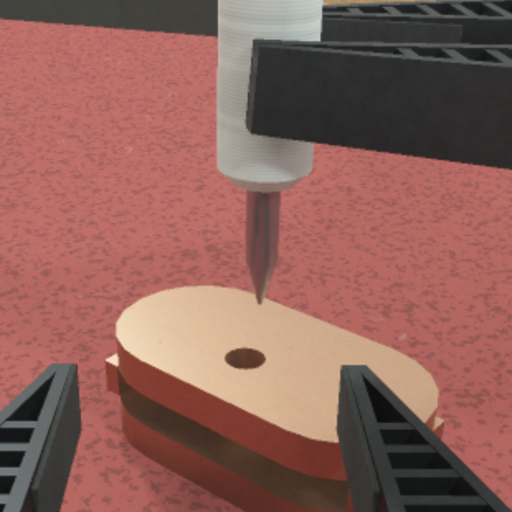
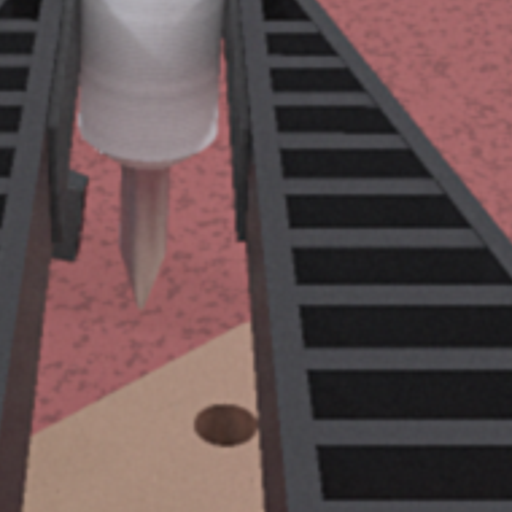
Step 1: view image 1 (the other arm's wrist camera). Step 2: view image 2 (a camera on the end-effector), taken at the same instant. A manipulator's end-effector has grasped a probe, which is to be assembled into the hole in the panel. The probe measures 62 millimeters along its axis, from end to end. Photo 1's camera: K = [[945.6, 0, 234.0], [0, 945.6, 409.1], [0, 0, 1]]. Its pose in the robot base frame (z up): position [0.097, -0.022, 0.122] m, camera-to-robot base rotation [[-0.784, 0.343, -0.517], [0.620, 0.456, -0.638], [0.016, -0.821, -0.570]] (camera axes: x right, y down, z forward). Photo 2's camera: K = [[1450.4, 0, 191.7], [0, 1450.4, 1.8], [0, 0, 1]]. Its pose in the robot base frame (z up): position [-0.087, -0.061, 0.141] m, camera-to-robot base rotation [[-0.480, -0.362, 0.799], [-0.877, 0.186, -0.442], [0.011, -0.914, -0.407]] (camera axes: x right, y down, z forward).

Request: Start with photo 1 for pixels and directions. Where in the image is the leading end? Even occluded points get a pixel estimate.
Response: (259, 303)
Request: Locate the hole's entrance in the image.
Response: (245, 358)
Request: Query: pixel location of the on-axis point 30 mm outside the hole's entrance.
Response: (249, 180)
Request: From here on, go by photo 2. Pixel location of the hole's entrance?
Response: (225, 424)
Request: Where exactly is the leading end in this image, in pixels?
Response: (140, 307)
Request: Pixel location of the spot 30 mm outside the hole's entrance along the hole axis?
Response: (232, 171)
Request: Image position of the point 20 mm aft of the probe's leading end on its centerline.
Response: (147, 128)
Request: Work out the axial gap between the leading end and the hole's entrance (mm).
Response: 14.7
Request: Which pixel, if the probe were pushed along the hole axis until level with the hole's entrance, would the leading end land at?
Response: (141, 425)
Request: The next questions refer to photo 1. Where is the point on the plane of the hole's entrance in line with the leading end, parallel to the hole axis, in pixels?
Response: (256, 387)
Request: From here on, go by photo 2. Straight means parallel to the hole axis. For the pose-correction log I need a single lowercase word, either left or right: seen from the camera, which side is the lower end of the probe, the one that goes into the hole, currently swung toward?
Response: left
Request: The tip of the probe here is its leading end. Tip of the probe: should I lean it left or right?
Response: Right.
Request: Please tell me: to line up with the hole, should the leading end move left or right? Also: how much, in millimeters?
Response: 8.7 mm right
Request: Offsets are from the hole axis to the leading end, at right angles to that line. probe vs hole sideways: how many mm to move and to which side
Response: 8.7 mm, right
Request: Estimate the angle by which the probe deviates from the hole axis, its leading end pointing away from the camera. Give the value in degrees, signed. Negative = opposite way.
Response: 0
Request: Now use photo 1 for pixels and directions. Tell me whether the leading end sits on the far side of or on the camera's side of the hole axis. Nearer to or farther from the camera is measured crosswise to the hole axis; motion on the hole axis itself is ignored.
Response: Camera's side
